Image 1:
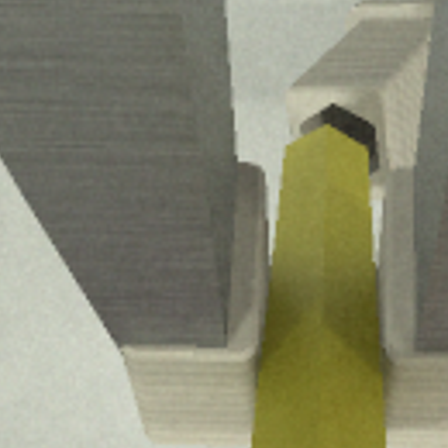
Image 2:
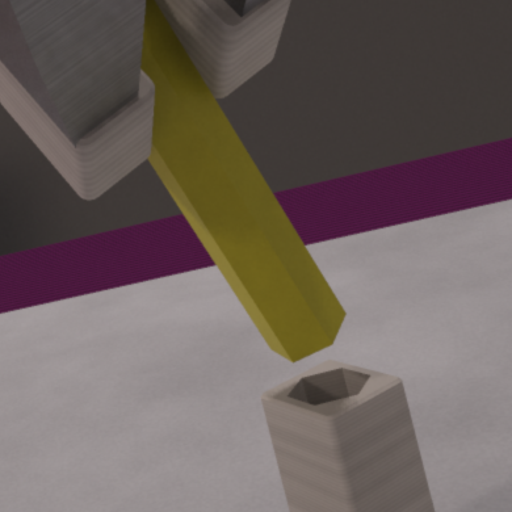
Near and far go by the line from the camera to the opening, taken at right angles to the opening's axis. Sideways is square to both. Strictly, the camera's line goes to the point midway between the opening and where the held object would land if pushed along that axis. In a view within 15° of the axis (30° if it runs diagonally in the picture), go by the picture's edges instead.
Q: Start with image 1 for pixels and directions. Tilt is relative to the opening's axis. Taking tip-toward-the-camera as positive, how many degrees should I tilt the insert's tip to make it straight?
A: 18 degrees

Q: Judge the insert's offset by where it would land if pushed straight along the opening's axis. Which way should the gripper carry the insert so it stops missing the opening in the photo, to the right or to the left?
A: It should carry it to the left.

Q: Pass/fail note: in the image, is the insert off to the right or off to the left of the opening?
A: Off to the right

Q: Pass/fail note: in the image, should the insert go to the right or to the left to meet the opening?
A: To the left

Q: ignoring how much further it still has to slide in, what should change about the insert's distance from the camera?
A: make it farther

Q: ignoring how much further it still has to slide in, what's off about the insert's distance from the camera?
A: it's too close

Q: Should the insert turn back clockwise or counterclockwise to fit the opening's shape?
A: counterclockwise

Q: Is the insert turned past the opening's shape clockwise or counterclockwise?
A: clockwise

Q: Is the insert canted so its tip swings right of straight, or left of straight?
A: Left

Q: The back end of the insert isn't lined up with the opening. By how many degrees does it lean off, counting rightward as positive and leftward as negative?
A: +13°
